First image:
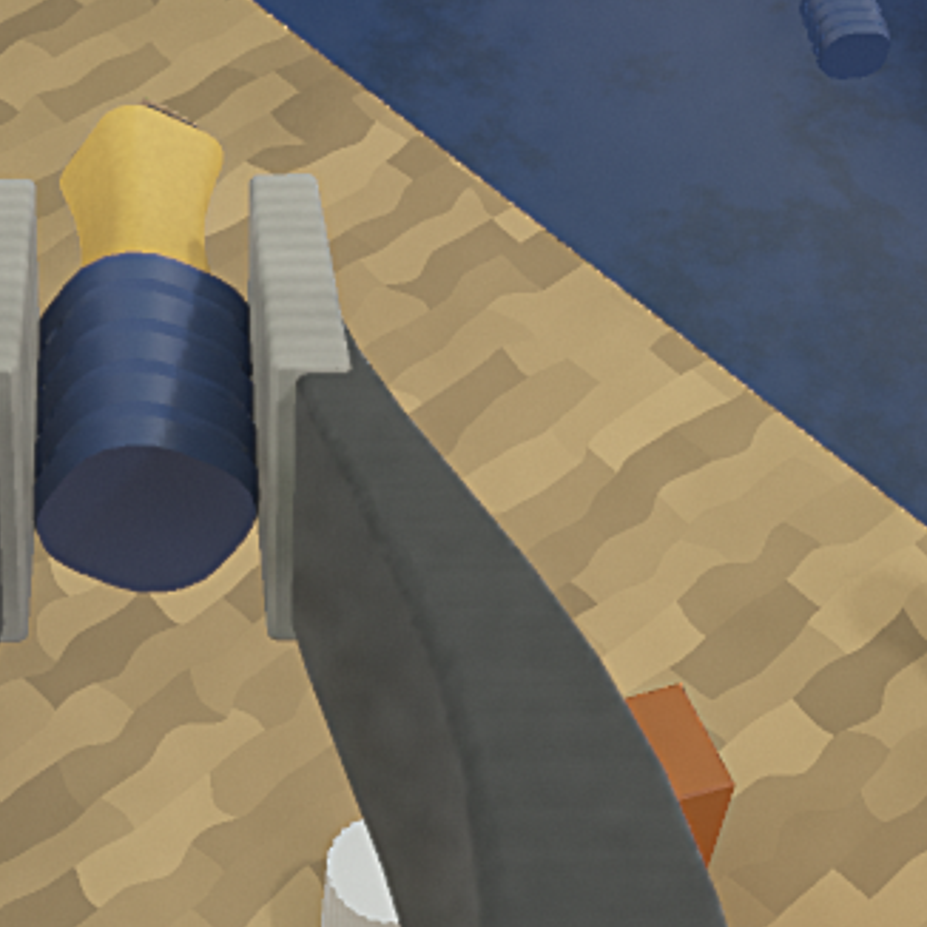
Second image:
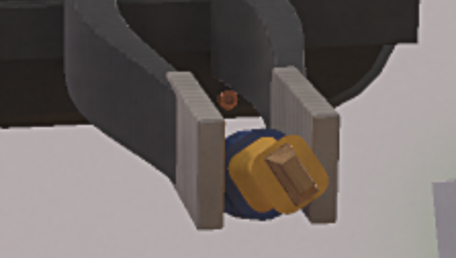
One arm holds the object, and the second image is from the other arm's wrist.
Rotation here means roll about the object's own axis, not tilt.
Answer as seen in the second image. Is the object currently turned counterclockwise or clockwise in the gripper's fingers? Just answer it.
Counterclockwise

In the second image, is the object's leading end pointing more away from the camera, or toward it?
Toward

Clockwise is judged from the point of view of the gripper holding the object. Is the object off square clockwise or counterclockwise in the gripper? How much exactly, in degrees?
Clockwise, 31°

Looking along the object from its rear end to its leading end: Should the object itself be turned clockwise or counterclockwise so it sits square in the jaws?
Counterclockwise

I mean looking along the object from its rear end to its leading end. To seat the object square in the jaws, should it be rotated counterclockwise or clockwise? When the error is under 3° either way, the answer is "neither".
Counterclockwise

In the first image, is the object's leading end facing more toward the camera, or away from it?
Away
